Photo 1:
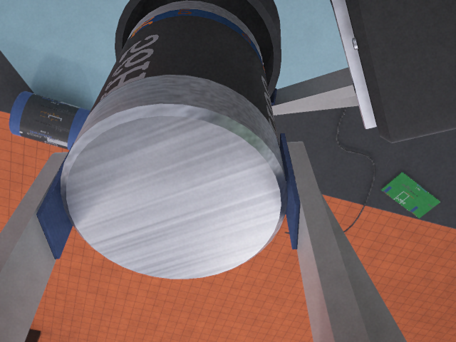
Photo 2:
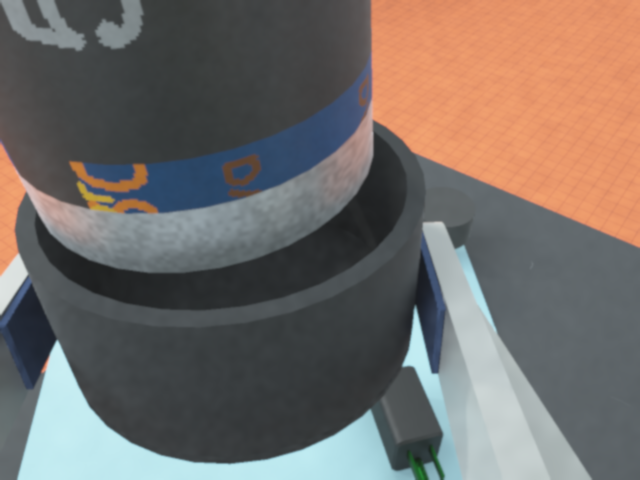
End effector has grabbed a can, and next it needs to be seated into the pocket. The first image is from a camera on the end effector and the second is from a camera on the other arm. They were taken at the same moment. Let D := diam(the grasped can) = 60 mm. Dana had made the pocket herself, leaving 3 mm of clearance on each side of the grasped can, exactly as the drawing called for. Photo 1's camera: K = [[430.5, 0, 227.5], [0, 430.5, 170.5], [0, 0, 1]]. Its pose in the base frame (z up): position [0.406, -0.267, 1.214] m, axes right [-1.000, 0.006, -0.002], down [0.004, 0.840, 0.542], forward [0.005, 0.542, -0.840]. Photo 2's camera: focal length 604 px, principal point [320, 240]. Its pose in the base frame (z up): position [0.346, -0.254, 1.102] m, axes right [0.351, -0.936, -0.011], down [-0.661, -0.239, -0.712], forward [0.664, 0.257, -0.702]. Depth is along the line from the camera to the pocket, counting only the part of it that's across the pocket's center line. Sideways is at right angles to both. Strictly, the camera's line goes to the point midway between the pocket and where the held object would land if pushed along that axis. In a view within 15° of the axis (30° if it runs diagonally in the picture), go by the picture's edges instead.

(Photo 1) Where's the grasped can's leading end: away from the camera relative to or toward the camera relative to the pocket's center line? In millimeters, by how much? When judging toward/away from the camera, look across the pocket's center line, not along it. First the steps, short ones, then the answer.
Photo 1: leading end at [193, 71], pocket at [197, 60]
Photo 2: leading end at [209, 159], pocket at [225, 180]
Let g be the gap along the axis, d the offset away from photo 1's camera, and s the offset to the right in photo 1
s ≈ 0.1 mm
In photo 1 it looks 4.8 mm out along the axis: 0.4 g + 0.92 d = 4.8
In photo 2 it looks 4.2 mm out along the axis: 0.84 g + 0.44 d - 0.31 s = 4.2
Solving: g = 3.0 mm, d = 3.9 mm
Final answer: 3.9 mm away
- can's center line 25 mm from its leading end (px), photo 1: [189, 97]
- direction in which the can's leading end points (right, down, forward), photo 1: [-0.01, -0.59, 0.81]
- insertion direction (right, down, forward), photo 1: [0.09, -0.58, 0.81]
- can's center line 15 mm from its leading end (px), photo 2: [191, 86]
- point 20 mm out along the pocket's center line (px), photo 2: [209, 76]
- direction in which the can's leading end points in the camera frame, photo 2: [0.07, 0.72, 0.69]
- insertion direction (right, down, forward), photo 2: [0.03, 0.78, 0.63]
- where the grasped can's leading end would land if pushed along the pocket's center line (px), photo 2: [211, 173]
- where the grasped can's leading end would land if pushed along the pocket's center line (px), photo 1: [194, 68]
